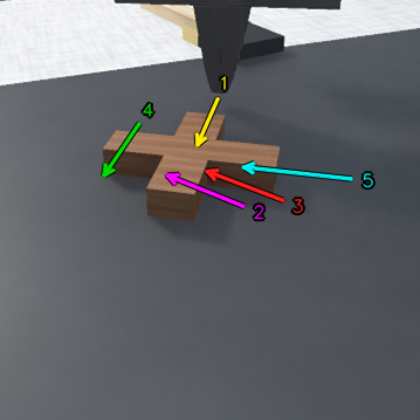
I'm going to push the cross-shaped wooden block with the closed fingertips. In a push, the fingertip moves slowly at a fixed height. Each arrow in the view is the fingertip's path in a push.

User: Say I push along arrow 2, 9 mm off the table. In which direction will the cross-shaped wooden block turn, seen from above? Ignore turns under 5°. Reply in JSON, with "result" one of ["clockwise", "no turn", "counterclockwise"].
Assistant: {"result": "clockwise"}
